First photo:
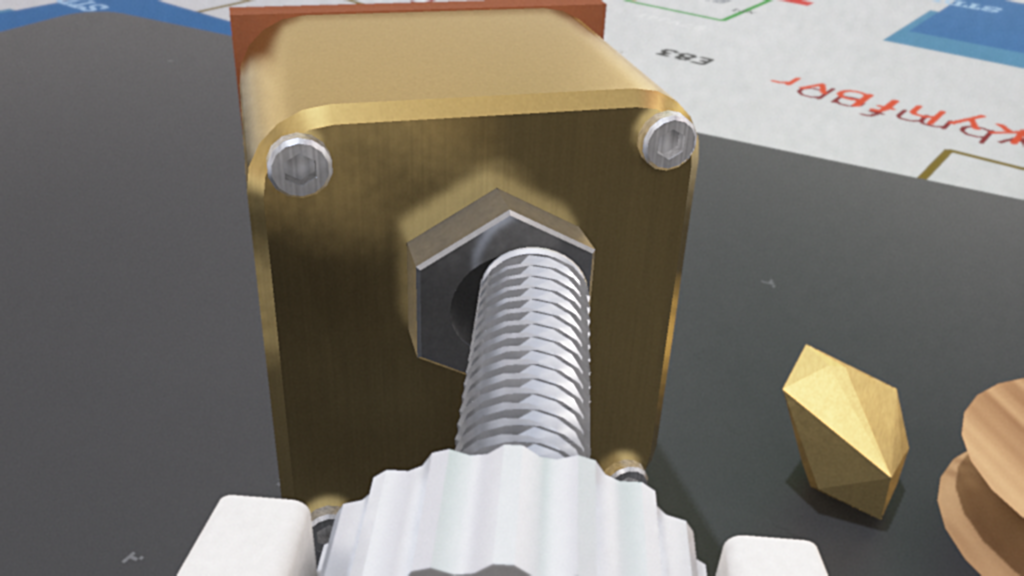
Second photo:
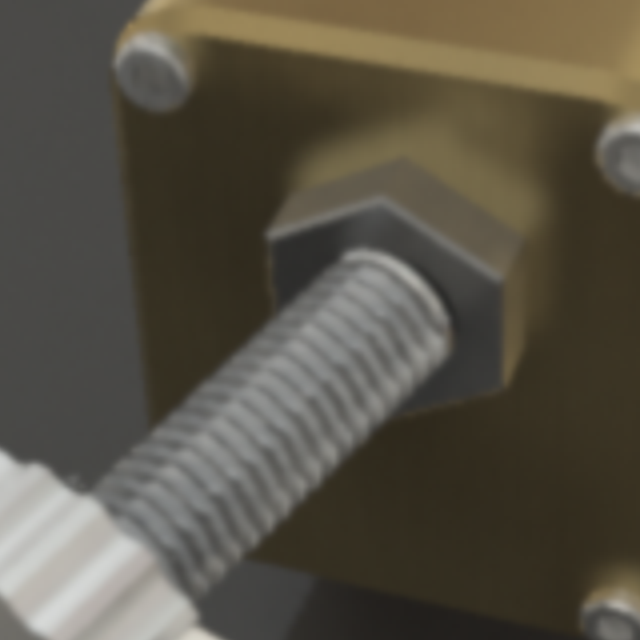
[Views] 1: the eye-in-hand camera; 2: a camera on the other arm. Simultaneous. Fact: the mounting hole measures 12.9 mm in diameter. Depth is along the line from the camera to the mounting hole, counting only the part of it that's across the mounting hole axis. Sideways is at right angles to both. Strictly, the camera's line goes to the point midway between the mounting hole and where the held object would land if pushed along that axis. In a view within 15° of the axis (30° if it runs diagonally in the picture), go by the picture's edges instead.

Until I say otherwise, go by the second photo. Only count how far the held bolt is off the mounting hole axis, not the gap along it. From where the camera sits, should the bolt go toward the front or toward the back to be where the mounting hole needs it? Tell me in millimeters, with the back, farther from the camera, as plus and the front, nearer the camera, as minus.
+4 mm

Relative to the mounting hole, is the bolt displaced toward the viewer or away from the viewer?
Toward the viewer

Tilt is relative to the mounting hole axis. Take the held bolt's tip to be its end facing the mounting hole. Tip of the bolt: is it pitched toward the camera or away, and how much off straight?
Toward, 13°

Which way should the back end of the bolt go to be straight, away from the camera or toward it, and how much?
Toward the camera, 13 degrees.

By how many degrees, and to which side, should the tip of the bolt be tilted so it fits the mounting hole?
15° to the left

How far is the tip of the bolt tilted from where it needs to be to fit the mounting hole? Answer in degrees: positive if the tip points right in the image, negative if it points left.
+15°

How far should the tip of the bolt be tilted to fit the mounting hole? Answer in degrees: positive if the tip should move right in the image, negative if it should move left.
-15°
